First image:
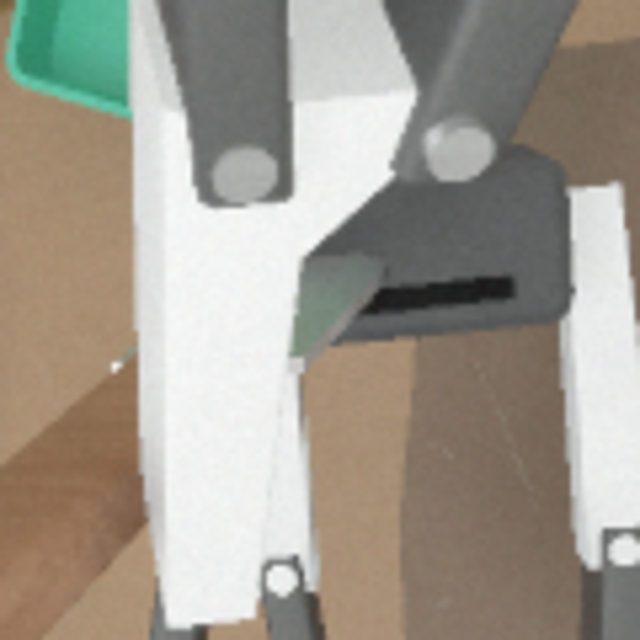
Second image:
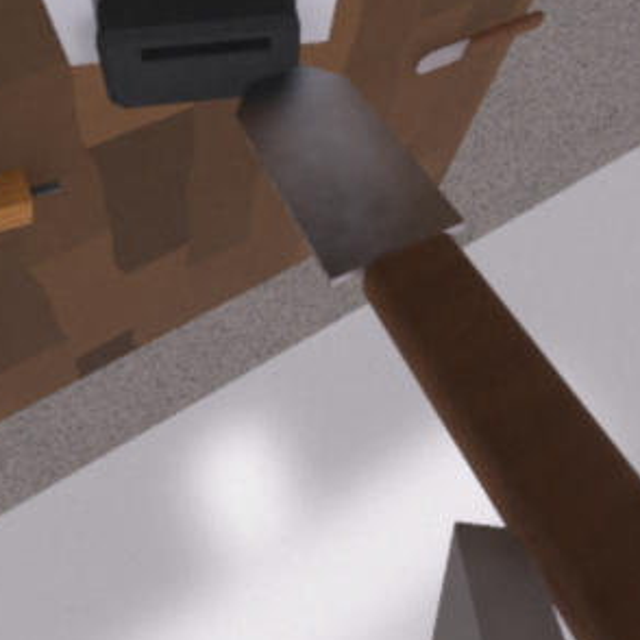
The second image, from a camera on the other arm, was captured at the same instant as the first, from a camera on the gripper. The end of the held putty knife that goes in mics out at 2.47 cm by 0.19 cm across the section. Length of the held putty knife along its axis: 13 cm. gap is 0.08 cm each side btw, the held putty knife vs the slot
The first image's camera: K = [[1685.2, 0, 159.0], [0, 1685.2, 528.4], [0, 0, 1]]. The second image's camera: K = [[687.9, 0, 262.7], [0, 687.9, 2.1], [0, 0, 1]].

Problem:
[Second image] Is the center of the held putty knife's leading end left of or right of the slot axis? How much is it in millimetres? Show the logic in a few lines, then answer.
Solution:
Tip at (276, 75), slot at (206, 50)
Gap along the axis ≈ 2.2 mm
Pushed straight in, it lands at (274, 67)
Its miss has a component of 65.2 px right
Scale that way ≈ 4.82 px/mm
Offset = 65.2 / 4.82 = 13.5 mm
=> 13.5 mm right
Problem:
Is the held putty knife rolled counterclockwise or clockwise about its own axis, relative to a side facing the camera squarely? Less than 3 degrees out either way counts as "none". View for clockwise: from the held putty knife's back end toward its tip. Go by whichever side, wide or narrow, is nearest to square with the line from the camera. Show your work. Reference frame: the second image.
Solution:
Across its tip, its midline runs from (248, 84) to (303, 66)
Square to the camera, that would run from (251, 92) to (300, 58)
So it's rolled about 24° clockwise
=> clockwise
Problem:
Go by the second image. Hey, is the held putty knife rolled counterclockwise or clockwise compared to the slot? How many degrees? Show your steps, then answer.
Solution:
Across its tip, its midline runs from (248, 84) to (303, 66)
Matched to the slot, that would run from (248, 84) to (303, 66)
So it's rolled about 0°
=> 0 degrees
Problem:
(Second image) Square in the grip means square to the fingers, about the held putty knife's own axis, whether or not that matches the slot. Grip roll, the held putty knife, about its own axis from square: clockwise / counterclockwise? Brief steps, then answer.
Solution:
Across its tip, its midline runs from (248, 84) to (303, 66)
Square in the fingers, that would run from (248, 81) to (303, 68)
So it's rolled about 6° counterclockwise
=> counterclockwise
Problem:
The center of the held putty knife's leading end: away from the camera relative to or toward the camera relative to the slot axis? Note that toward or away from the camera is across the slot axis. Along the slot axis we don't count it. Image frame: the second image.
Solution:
away
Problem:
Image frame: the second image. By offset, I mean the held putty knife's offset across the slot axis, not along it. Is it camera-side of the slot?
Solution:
No.
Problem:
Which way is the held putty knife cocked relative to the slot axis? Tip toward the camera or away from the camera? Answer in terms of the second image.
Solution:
away
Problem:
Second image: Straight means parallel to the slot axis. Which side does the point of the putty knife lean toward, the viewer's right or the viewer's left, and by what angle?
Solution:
The viewer's left, 17°
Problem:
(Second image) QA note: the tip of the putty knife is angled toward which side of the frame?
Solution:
Left
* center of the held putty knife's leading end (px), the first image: (319, 260)
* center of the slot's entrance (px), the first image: (421, 297)
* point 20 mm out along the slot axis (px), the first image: (427, 316)
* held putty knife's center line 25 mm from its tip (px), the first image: (264, 312)
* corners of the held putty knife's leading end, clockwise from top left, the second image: (248, 82), (303, 64), (303, 68), (248, 85)
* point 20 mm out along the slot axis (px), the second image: (213, 130)
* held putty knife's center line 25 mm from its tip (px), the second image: (332, 156)
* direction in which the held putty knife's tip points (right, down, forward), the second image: [-0.40, -0.52, 0.76]
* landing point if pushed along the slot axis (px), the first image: (319, 258)
